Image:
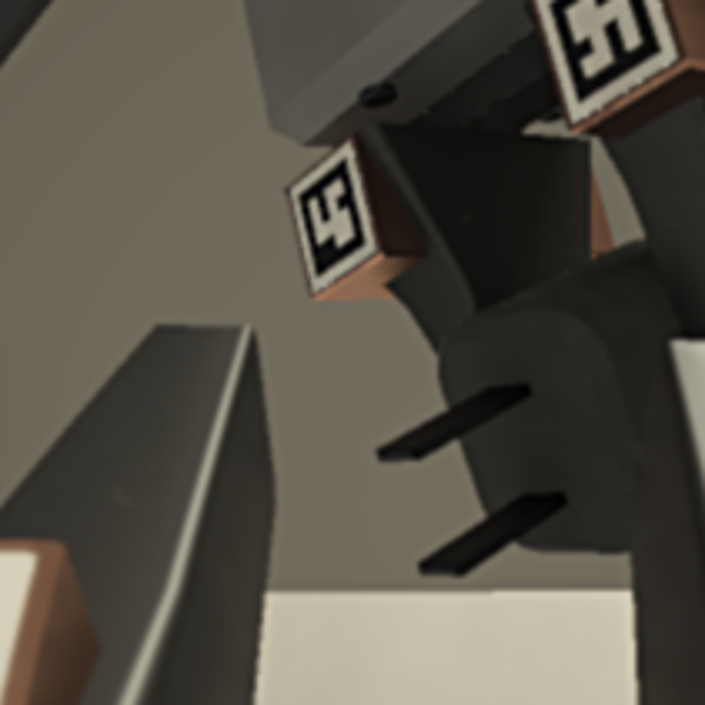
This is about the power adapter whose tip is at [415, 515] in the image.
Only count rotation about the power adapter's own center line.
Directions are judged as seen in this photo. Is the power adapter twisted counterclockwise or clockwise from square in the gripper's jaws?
Clockwise
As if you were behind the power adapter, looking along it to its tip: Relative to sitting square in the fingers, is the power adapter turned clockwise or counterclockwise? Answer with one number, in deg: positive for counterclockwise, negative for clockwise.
+12
